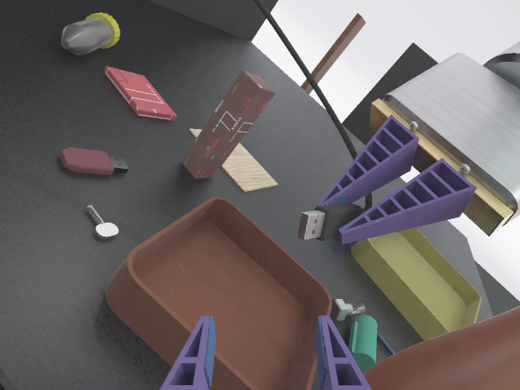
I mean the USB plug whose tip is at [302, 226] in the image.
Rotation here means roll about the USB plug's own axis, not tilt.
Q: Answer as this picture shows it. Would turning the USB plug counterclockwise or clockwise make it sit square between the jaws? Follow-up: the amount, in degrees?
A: 28 deg clockwise

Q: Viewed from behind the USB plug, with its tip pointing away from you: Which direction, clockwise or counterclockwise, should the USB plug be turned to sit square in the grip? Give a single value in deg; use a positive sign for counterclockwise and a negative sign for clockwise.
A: 28
